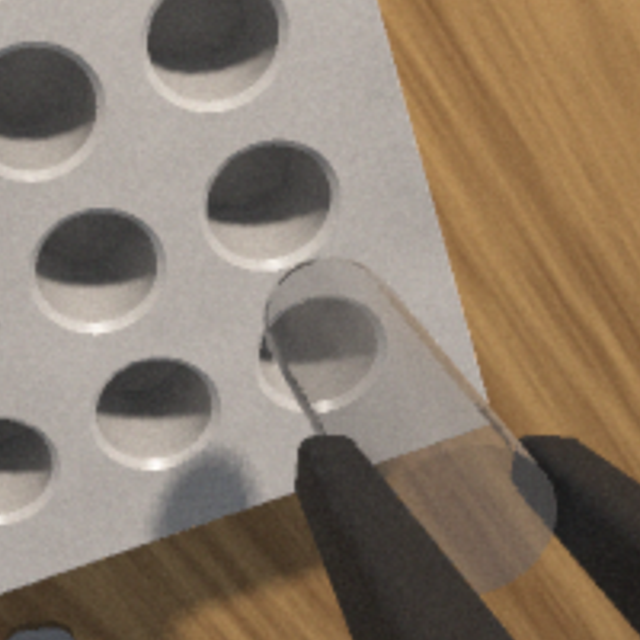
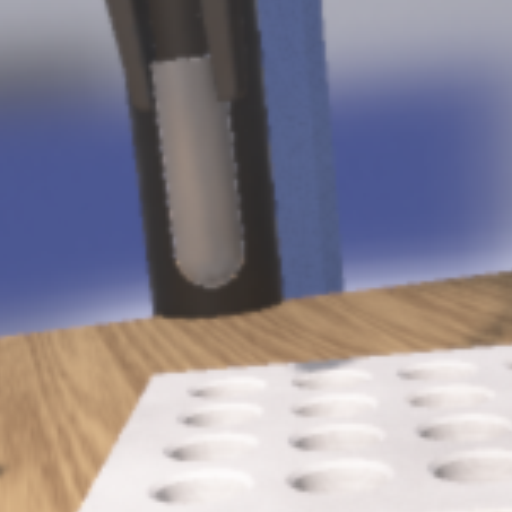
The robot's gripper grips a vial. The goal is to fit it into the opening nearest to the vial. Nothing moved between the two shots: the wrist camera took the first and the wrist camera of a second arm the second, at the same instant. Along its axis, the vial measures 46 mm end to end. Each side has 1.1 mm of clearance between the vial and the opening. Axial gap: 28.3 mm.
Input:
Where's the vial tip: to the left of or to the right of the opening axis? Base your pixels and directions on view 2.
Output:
Right
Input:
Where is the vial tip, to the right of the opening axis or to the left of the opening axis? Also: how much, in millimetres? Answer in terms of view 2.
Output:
1.5 mm right
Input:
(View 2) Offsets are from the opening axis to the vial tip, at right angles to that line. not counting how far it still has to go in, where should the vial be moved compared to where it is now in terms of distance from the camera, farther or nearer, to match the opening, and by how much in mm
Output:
farther, 1.7 mm
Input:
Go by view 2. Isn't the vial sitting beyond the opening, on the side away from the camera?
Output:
No
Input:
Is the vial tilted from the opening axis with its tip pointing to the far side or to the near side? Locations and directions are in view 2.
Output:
Far side
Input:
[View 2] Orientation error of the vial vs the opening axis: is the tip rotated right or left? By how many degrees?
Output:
1° right
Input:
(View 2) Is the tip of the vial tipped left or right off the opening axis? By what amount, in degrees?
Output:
1° right
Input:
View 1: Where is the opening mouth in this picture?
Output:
(270, 206)
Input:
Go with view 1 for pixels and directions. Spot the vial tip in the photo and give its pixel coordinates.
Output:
(313, 297)
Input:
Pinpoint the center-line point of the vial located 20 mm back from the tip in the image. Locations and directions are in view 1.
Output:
(368, 377)
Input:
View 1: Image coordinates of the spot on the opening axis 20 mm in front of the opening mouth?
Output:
(311, 271)
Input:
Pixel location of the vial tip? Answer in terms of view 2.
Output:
(213, 285)
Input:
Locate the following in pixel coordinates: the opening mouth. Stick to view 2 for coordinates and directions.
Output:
(219, 414)
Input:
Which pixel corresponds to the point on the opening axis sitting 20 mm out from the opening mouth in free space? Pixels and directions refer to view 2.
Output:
(210, 323)
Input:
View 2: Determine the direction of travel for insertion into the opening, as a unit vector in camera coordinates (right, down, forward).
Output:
[0.10, 0.97, 0.22]
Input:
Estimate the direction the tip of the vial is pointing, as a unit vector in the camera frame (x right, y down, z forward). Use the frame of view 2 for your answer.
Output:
[0.12, 0.96, 0.27]
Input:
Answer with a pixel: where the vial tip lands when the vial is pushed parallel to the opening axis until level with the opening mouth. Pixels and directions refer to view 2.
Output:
(226, 415)
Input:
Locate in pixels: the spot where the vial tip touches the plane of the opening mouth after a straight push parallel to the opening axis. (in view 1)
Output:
(255, 201)
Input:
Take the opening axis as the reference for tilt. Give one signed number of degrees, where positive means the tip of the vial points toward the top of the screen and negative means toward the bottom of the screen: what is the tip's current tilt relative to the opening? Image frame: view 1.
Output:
-3
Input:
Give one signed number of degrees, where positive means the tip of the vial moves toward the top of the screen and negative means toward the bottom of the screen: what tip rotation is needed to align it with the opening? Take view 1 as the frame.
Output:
3
